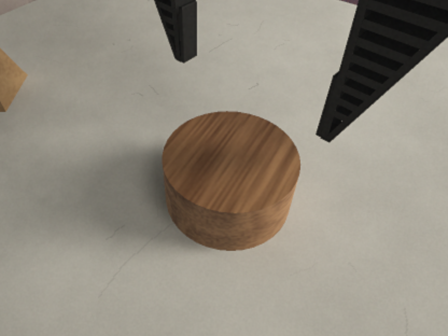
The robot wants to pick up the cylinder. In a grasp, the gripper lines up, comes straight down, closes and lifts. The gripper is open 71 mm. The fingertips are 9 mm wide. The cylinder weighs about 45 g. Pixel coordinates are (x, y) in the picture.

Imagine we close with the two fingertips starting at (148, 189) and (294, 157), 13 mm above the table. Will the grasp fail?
No
